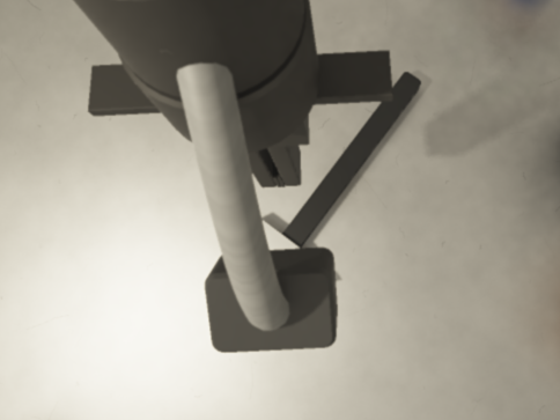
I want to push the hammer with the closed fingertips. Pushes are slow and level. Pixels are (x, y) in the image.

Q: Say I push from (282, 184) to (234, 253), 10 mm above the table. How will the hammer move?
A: It slides, and turns counterclockwise by about 50° (seen from above).
